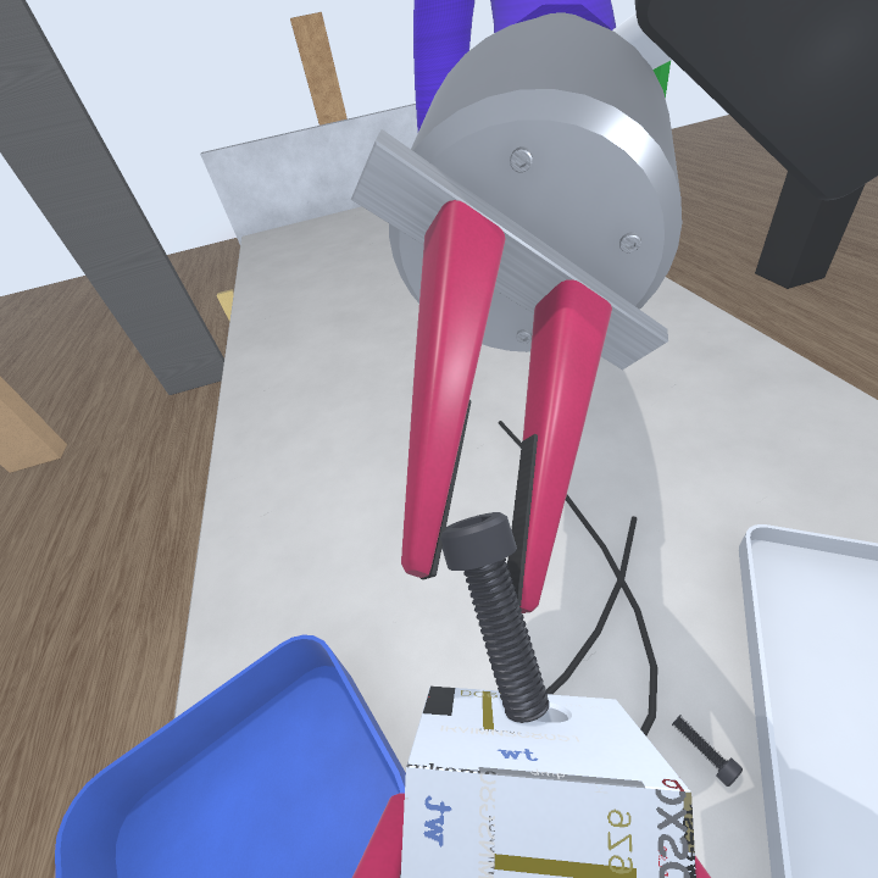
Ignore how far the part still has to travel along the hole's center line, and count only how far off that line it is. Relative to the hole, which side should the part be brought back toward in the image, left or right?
Right
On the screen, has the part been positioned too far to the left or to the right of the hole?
It has been positioned too far to the left.
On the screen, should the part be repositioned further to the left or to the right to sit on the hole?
It should be repositioned further to the right.
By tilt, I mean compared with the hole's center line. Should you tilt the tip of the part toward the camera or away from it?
toward
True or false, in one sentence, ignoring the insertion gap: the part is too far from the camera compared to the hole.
False, it is not too far from the camera.
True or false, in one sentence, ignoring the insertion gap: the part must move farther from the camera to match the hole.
True, it must move farther from the camera.
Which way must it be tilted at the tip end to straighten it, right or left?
left
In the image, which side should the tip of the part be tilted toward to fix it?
Left
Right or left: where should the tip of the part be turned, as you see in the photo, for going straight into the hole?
left
